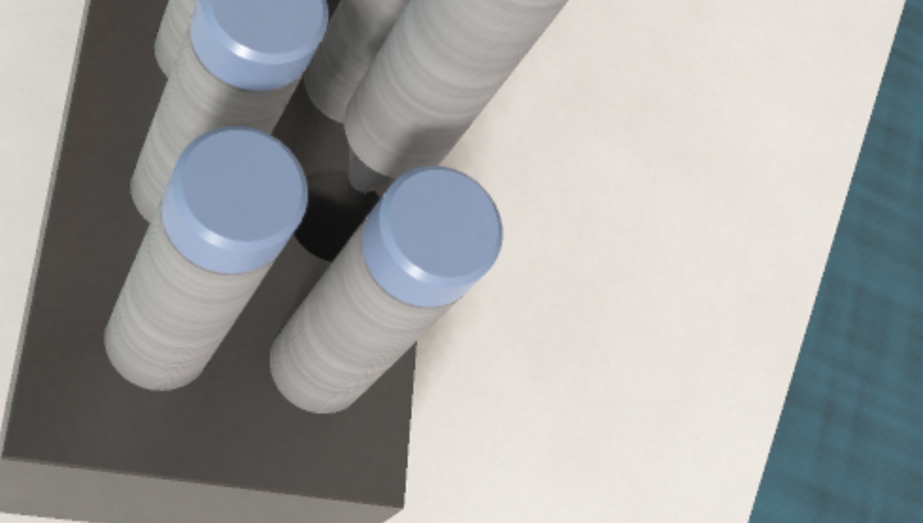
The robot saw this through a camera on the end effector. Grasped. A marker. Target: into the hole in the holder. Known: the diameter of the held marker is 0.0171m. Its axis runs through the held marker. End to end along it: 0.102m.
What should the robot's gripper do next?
It's lined up and straight, so push it straight in.
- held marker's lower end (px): (353, 193)
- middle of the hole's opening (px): (337, 215)
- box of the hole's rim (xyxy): [287, 169, 385, 262]
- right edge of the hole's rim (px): (385, 222)
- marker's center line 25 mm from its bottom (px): (394, 133)
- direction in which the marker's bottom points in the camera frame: [-0.37, 0.39, 0.84]
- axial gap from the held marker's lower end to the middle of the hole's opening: 1.04 cm
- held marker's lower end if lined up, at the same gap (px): (352, 193)
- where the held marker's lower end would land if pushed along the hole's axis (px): (337, 215)
